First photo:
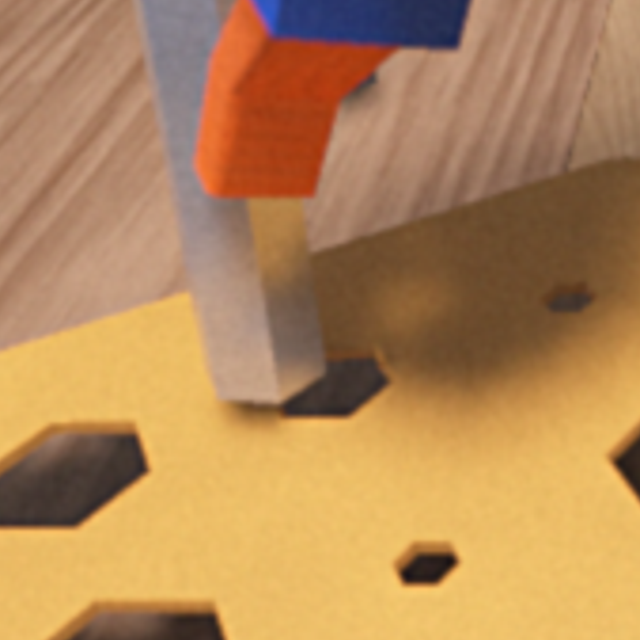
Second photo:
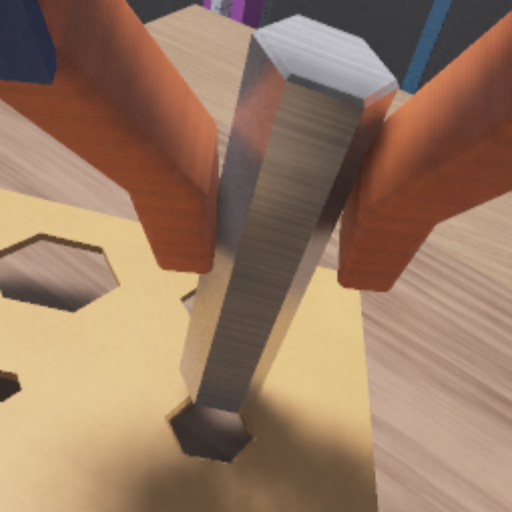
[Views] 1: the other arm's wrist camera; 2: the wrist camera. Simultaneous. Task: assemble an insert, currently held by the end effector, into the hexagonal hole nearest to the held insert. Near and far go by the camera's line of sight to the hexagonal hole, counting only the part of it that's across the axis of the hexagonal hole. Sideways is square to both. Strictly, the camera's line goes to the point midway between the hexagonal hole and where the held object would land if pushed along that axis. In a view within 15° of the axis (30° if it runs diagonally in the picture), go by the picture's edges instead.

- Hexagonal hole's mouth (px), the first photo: (330, 380)
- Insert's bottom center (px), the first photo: (265, 374)
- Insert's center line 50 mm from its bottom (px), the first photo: (215, 75)
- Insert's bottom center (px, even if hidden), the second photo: (220, 381)
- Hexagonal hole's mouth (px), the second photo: (212, 426)
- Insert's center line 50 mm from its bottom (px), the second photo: (281, 197)
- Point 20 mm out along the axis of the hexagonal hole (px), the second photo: (227, 366)
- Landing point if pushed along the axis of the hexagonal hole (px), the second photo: (216, 396)
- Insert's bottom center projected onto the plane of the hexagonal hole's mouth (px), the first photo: (273, 400)
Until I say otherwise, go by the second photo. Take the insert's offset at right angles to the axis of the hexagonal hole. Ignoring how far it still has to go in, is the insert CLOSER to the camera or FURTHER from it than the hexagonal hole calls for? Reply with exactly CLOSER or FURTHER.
FURTHER
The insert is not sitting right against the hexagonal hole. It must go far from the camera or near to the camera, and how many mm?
Near to the camera, by 10 mm.
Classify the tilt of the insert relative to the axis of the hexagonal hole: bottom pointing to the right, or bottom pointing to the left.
Left
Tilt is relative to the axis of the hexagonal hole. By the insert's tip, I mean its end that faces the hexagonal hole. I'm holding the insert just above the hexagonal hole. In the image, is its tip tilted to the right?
No
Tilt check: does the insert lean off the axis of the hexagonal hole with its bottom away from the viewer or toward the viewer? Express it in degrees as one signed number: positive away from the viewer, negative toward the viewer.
6
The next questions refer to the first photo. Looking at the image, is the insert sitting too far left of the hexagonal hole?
Yes
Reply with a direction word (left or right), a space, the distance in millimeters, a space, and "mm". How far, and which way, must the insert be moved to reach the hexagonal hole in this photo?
right 10 mm
